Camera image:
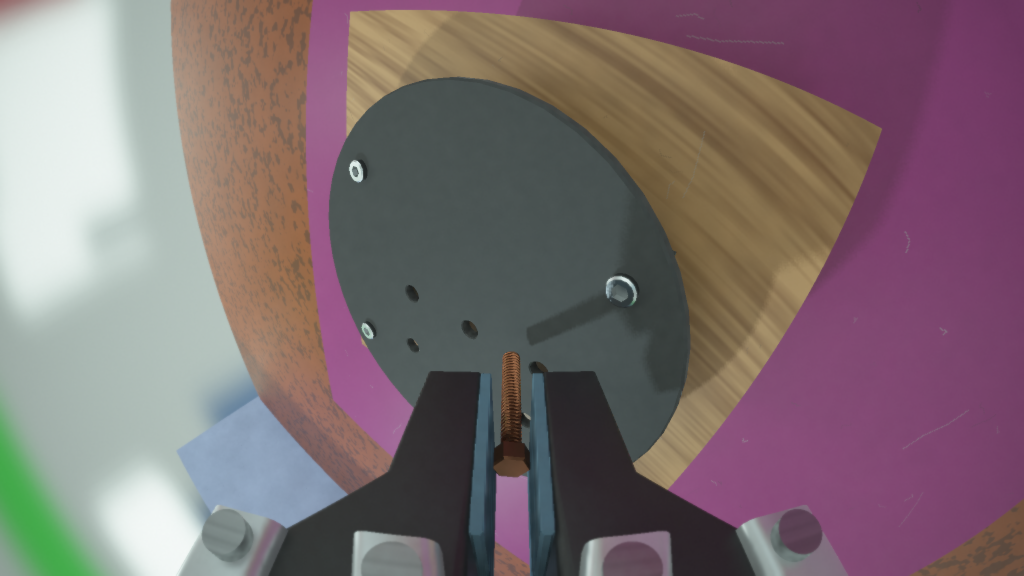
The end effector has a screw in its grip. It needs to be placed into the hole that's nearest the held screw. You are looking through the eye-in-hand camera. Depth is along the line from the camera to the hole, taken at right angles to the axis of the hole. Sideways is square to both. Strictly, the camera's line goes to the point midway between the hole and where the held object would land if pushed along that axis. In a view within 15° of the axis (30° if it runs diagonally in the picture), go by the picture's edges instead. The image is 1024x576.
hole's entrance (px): [538, 370]
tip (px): [511, 357]
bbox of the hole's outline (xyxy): [529, 361, 547, 379]
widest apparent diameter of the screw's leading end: 18 px
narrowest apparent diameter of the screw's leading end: 13 px
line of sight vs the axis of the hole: 49.4°
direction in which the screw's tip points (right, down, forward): [0.00, -0.52, 0.85]
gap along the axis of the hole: 2.8 mm
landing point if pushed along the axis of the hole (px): [520, 348]
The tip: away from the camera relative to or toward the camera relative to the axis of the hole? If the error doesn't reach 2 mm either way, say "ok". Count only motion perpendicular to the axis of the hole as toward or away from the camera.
ok
